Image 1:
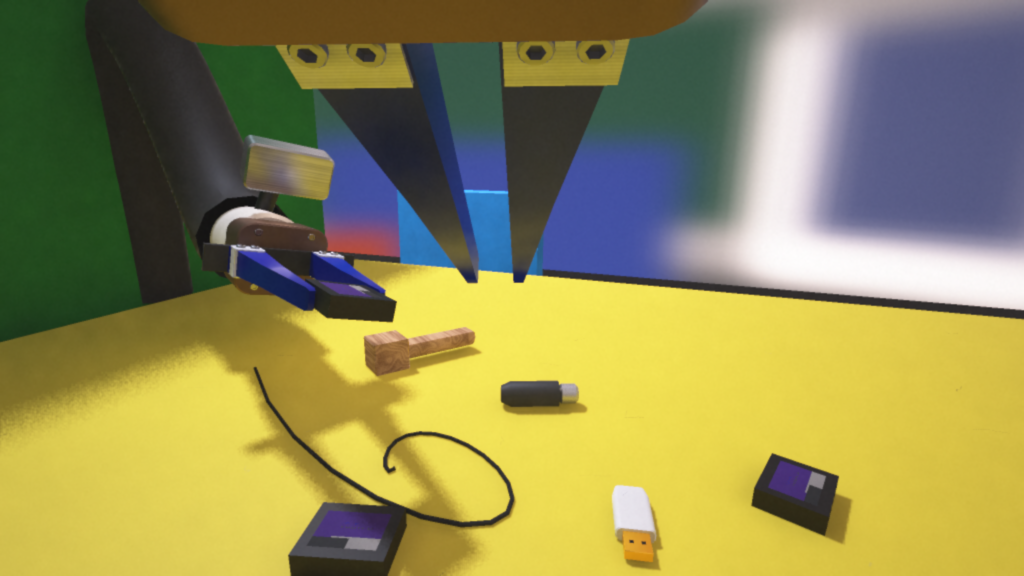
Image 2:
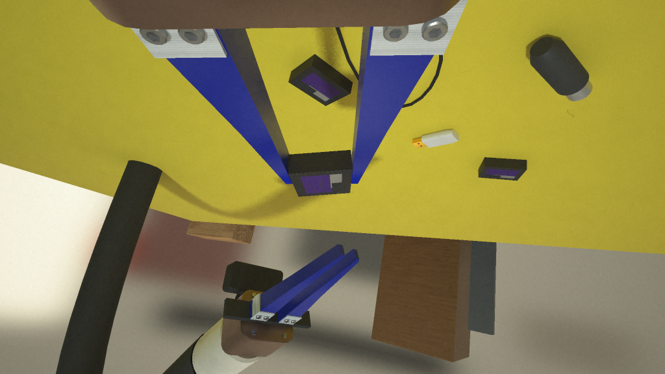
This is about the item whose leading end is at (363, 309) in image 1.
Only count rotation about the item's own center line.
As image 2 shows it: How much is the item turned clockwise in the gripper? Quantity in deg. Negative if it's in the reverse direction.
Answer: -4
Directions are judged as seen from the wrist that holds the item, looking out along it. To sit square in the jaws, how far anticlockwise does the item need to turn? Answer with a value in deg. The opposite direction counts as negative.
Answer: -4
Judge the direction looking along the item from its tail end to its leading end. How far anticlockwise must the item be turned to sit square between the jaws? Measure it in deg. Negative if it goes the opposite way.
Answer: -4
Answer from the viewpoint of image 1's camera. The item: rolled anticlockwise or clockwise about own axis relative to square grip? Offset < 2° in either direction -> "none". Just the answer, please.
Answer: Clockwise
